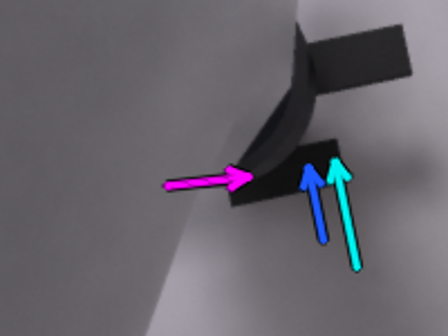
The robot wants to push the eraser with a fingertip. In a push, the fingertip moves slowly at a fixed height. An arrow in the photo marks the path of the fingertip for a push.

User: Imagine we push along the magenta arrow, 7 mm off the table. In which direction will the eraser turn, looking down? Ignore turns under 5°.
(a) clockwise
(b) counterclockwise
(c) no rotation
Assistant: c

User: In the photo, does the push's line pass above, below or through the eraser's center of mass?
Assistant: Through it

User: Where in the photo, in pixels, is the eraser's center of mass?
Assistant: (285, 172)
